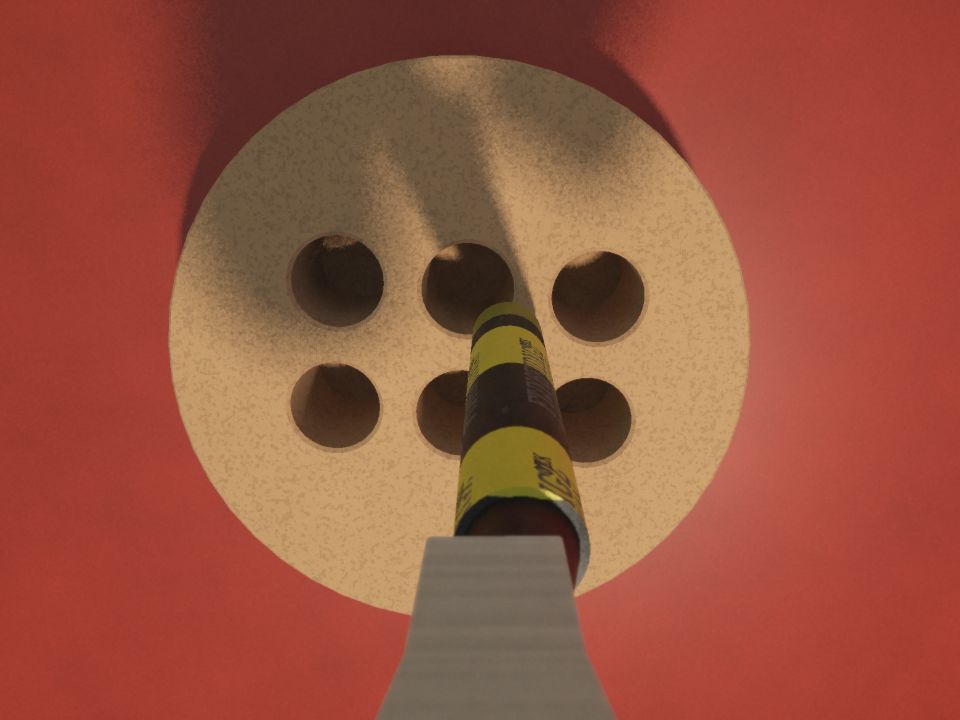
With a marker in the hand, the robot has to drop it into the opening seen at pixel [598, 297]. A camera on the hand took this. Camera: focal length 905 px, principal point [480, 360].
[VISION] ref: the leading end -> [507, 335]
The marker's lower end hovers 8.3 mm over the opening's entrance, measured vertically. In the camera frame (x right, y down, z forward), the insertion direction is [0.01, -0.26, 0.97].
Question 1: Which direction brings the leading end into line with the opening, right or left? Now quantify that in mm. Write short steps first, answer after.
Leading end at [507, 335], opening at [598, 297]
Gap along the axis ≈ 8.3 mm
Pushed straight in, it lands at [506, 327]
Its miss has a component of 91.5 px left
Scale that way ≈ 4.32 px/mm
Offset = 91.5 / 4.32 = 21.2 mm
So: right, 21.2 mm
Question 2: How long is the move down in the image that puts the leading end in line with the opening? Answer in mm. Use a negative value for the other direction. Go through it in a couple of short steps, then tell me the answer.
Leading end at [507, 335], opening at [598, 297]
Gap along the axis ≈ 8.3 mm
Pushed straight in, it lands at [506, 327]
Its miss has a component of 29.3 px down in the image
Scale that way ≈ 4.23 px/mm
Offset = 29.3 / 4.23 = 6.9 mm
So: -6.9
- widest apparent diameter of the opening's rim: 94 px
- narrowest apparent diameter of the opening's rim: 90 px
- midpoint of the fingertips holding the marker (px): [495, 660]
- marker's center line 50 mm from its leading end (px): [511, 402]
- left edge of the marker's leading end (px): [477, 335]
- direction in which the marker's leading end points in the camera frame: [0.01, -0.26, 0.97]
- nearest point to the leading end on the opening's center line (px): [602, 305]
